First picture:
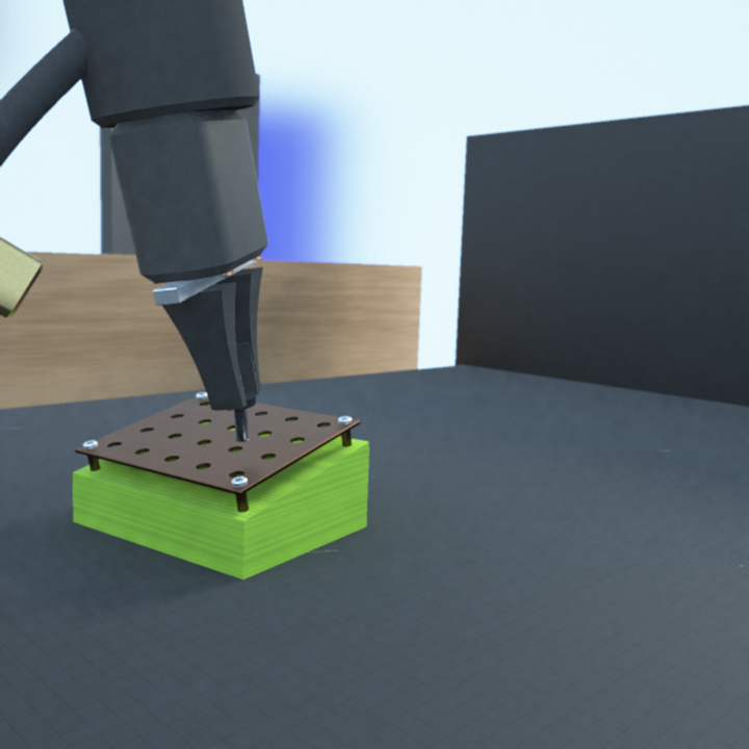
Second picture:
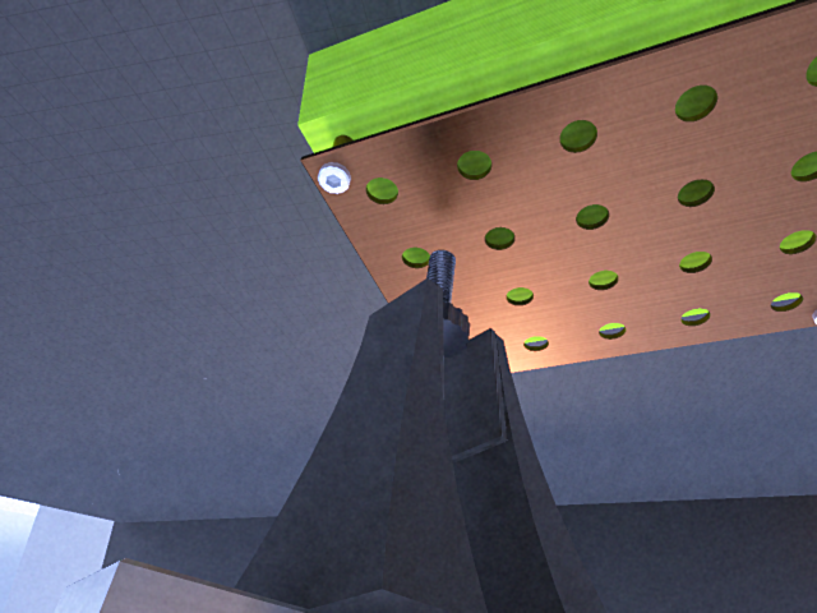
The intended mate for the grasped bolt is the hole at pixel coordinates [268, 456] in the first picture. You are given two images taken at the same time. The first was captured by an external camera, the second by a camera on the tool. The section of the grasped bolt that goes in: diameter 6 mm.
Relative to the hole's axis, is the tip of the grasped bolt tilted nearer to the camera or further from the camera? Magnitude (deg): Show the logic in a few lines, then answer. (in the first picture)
If it were straight, the grasped bolt would be seen about 69° from end-on
It's seen about 67° from end-on
Its back end leans 69 - 67 = 2° nearer to the camera, so its tip points further from the camera
So: Further, 2°
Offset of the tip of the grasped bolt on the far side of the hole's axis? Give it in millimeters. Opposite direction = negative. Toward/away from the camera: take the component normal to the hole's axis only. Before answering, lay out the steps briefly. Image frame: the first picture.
The first picture: tip at [242, 439], hole at [268, 456]
The second picture: tip at [442, 258], hole at [416, 258]
Let g be the gap along the axis, d the offset away from the first picture's camera, and s the offset to the right in the first picture
s ≈ -10.7 mm
In the first picture it looks 9.1 mm out along the axis: 0.92 g + 0.39 d + 0.01 s = 9.1
In the second picture it looks 5.8 mm across the axis (right is positive): 0.94 d - 0.33 s = 5.8
Solving: g = 9.0 mm, d = 2.4 mm
So: 2.4
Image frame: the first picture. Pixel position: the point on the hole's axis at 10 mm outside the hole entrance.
[265, 436]
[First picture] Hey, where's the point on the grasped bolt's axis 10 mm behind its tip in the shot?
[240, 419]
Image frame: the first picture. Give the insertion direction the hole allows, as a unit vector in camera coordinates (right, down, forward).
[0.08, 0.95, 0.31]
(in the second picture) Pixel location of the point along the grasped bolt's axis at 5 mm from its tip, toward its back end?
[440, 275]
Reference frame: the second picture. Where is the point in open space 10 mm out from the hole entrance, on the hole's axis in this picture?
[413, 287]
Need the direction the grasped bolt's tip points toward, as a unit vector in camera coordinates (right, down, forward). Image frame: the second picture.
[0.13, -0.77, 0.63]
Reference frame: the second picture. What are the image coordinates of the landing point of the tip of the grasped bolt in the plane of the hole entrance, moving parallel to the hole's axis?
[444, 231]
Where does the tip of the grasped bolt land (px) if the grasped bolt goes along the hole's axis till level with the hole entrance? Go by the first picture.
[244, 457]
